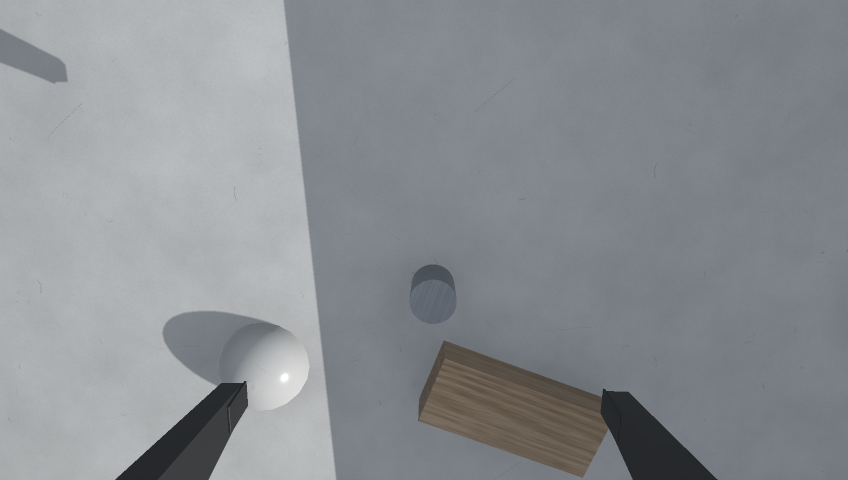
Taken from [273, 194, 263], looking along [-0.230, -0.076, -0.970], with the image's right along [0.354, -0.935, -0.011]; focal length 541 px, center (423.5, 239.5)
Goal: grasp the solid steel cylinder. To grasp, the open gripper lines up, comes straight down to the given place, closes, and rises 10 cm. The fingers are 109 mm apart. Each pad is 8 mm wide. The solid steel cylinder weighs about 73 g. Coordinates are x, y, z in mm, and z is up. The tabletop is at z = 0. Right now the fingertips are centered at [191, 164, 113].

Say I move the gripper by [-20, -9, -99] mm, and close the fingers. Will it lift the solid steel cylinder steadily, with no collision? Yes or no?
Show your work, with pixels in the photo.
Open fingertips: [319, 330] and [539, 334]
Their height above the table: 15 mm
Way in: clear.
Between the pads: nothing. They close 5 mm to the side of it.
Answer: No
